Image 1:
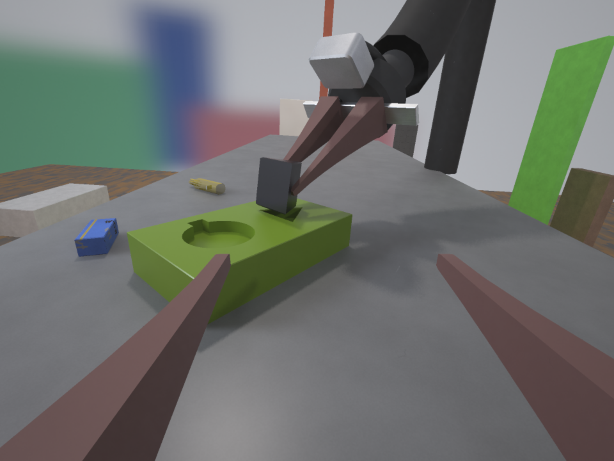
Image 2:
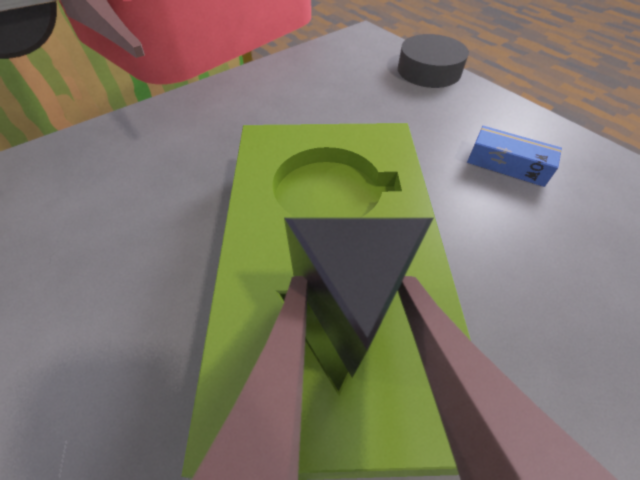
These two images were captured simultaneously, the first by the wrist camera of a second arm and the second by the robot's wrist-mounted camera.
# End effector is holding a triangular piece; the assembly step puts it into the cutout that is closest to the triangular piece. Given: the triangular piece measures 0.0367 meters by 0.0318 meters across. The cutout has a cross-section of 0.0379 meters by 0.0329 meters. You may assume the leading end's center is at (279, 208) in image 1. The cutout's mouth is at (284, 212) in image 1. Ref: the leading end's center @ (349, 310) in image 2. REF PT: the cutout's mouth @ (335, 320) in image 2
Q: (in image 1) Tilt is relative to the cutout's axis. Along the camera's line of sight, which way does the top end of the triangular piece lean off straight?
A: Away from the camera
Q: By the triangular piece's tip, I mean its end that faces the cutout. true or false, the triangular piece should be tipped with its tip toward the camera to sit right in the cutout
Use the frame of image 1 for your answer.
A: false
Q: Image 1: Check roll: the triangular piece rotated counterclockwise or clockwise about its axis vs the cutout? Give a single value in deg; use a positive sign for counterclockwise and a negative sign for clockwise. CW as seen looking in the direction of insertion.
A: -1.4
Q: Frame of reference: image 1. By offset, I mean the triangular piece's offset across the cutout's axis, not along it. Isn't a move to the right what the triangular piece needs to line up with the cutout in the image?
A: Yes
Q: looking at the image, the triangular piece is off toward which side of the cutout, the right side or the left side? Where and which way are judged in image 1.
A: the left side
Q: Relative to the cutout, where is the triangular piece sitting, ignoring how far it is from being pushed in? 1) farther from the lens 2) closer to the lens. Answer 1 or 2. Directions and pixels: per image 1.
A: 1
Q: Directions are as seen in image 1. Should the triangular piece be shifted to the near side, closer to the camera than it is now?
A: Yes
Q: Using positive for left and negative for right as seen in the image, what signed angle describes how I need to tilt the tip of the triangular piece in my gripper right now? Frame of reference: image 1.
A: -5.7°
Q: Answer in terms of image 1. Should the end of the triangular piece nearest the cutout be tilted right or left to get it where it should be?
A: right
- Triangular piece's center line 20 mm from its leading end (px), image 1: (281, 185)
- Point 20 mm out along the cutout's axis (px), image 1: (285, 189)
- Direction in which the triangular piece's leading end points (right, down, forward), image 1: [-0.14, 0.96, 0.26]
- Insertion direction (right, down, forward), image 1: [-0.05, 0.93, 0.36]
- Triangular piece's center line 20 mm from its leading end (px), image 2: (354, 287)
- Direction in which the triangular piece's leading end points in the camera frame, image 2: [0.00, 0.49, 0.87]
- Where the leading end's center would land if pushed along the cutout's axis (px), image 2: (348, 313)
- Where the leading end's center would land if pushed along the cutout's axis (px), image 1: (279, 212)
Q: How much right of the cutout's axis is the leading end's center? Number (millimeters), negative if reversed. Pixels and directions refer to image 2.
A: 4.1
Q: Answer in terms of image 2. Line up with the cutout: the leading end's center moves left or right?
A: Left
